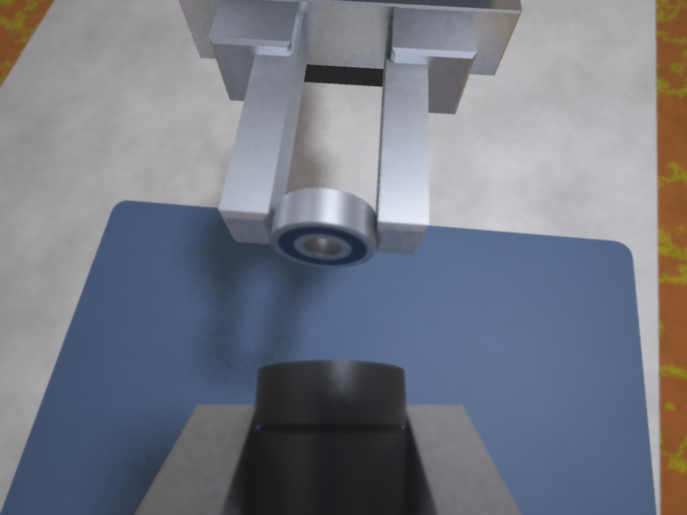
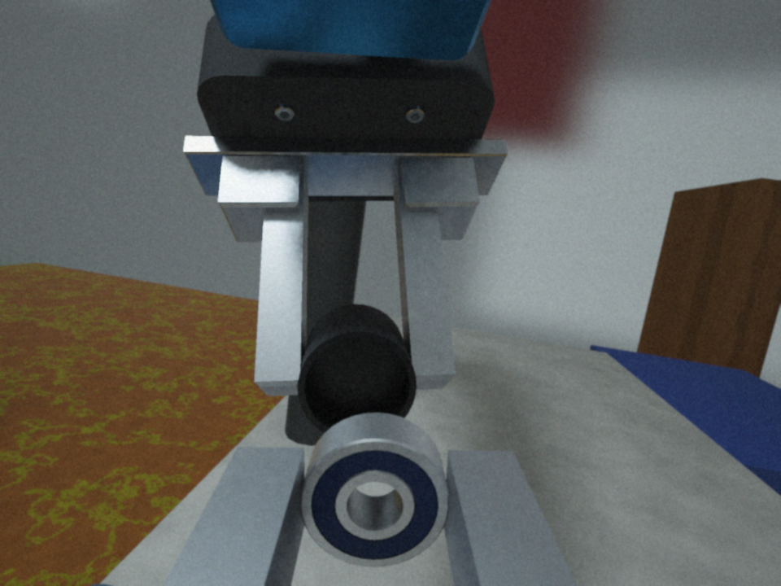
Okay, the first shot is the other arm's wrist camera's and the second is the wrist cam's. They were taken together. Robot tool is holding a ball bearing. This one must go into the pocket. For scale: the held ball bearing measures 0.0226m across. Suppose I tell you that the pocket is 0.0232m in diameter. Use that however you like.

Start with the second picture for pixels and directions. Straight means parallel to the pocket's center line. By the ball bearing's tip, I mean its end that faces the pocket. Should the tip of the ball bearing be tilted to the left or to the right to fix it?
The tip should be tilted to the left.
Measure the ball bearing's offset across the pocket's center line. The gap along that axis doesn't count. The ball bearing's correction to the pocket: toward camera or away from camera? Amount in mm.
Toward camera, 3.3 mm.
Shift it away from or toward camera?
Toward
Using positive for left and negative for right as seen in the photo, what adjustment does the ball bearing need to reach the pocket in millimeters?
+2.0 mm
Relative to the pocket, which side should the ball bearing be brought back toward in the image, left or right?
Left
